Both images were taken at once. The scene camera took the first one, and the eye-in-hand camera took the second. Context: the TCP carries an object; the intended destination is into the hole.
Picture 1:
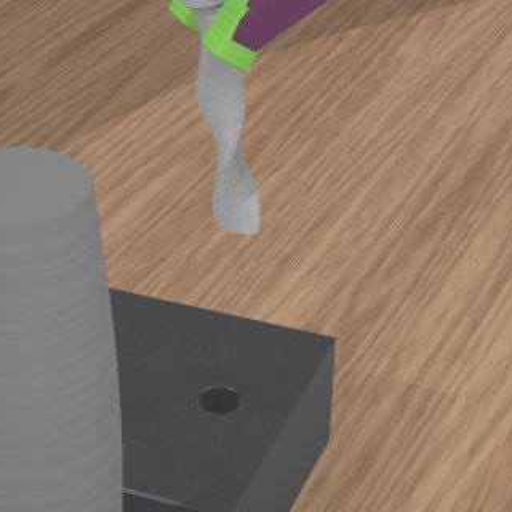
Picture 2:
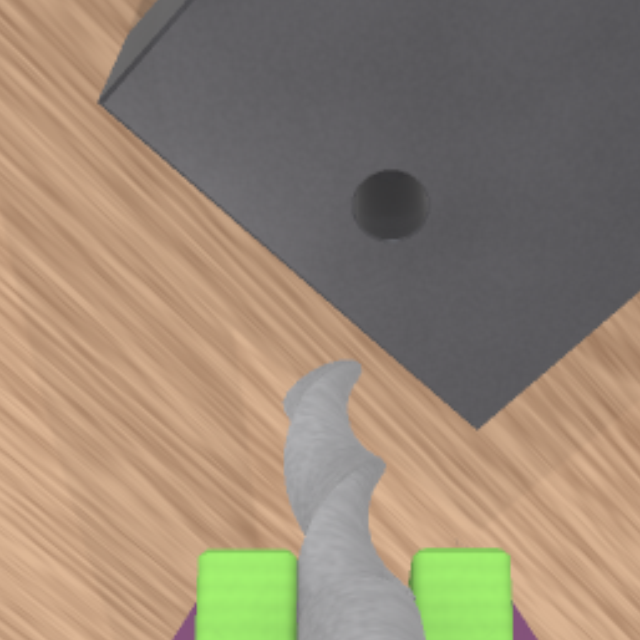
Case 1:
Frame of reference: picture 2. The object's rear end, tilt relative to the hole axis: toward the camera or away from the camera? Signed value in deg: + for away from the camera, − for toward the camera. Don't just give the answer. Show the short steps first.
If it were straight, the object would be seen about 29° from end-on
It's seen about 23° from end-on
Its rear end leans 29 - 23 = 6° toward the camera, so its leading end points away from the camera
=> -6
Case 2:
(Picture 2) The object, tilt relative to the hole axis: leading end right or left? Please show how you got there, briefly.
Leading end at (322, 386)
30 mm back along its center line: (344, 533)
If it were straight, that would be at (315, 570)
The difference has a component of 30.4 px right
At about 12.56 px/mm, that's 30.4 / 12.56 = 2.4 mm
Its rear end leans asin(2.4 / 30) = 5° that way, so its leading end points left
=> left
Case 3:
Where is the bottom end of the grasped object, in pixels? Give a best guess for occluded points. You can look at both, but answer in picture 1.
(238, 227)
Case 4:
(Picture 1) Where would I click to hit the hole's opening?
(219, 399)
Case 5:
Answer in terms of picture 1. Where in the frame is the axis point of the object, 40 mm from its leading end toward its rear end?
(210, 22)
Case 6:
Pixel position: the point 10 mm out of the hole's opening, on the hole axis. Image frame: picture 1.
(219, 359)
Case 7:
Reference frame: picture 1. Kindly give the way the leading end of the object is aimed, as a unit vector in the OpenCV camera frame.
[0.14, 0.82, 0.55]
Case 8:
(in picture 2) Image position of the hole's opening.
(390, 206)
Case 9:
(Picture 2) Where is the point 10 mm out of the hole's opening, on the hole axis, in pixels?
(392, 239)
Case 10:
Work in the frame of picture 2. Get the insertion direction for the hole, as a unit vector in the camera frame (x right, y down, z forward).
[-0.02, -0.57, 0.82]
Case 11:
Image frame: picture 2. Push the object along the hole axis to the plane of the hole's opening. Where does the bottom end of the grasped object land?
(329, 208)
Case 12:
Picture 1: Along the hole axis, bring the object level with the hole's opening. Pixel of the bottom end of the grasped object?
(235, 419)
